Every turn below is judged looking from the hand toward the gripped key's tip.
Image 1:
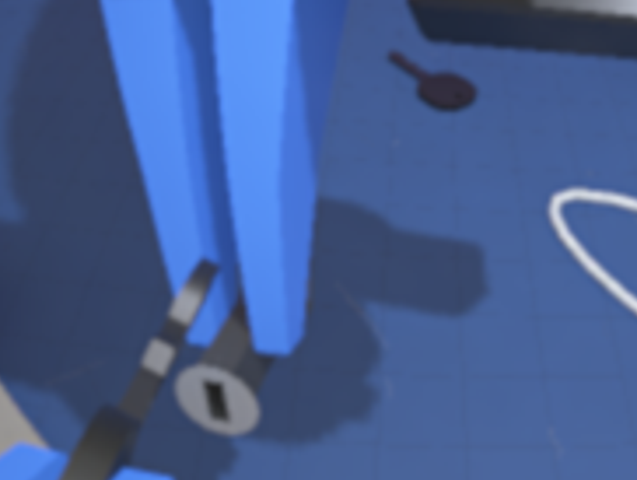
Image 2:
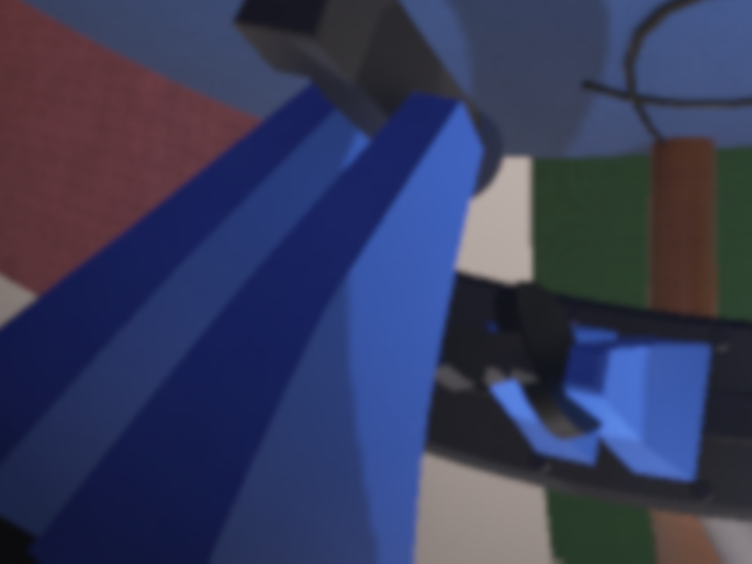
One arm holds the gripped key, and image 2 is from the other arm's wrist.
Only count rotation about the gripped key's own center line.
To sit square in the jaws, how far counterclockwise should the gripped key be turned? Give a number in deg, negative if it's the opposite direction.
30
